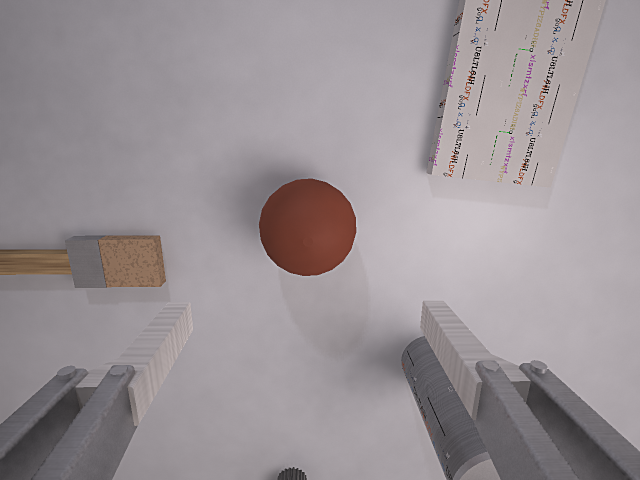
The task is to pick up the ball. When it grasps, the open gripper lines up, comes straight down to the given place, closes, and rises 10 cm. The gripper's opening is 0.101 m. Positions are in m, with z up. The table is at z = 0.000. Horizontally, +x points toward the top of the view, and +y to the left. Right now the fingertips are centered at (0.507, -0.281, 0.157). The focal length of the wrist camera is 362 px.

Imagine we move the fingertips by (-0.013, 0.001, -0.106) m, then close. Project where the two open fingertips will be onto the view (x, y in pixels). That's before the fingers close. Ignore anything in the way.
(236, 259) and (375, 259)

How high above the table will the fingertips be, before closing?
0.051 m

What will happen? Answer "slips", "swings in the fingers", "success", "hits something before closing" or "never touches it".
slips
